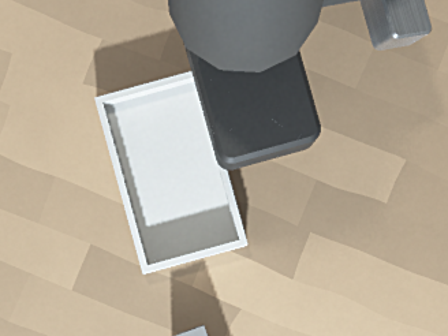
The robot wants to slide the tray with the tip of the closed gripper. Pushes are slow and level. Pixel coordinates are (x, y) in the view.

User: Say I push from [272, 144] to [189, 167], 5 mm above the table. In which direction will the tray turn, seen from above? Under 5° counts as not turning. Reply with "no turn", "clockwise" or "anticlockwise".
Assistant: no turn
